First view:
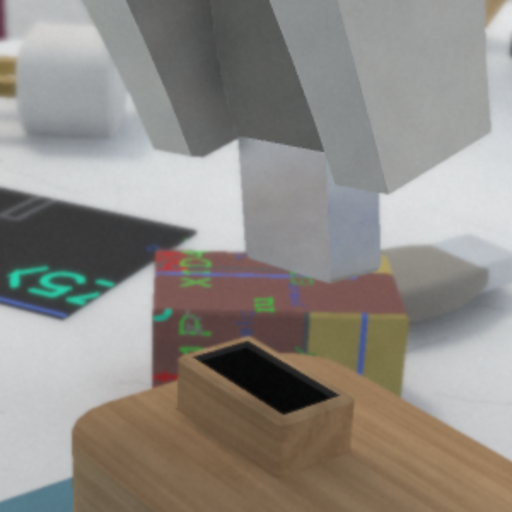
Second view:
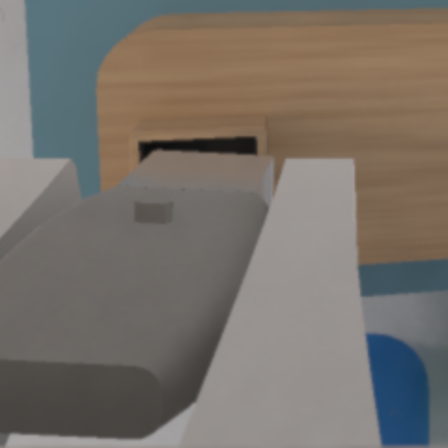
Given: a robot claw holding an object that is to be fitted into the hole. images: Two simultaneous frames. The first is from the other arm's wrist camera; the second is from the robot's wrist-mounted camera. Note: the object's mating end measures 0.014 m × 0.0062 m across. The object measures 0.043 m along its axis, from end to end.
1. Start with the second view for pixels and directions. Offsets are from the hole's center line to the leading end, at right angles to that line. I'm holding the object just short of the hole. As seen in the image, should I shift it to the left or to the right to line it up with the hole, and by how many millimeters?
To the left, 2.3 mm
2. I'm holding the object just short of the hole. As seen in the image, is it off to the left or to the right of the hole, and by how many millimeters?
To the right, 2.3 mm
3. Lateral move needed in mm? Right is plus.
-2.3 mm
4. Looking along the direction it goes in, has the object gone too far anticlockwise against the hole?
No
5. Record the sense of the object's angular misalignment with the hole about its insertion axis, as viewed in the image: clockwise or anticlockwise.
clockwise
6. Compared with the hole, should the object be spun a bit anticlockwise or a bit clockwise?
anticlockwise
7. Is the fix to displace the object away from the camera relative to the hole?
Yes
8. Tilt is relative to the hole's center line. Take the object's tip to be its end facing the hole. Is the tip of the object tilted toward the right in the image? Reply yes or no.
yes
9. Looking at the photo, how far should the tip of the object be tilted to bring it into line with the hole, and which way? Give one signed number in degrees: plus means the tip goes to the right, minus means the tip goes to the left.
-9°
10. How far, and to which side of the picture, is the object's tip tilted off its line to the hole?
9° to the right
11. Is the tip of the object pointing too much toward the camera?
Yes
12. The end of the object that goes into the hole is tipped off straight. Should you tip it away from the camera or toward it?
away
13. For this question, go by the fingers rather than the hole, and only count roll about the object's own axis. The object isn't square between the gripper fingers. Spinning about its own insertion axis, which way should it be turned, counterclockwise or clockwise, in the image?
counterclockwise
